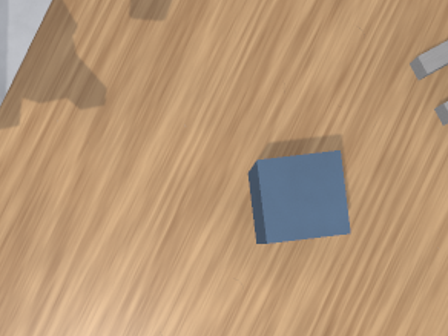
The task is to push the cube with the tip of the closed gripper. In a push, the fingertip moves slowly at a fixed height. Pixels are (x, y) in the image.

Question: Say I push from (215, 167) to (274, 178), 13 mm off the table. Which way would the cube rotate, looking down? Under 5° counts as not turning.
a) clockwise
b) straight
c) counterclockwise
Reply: a
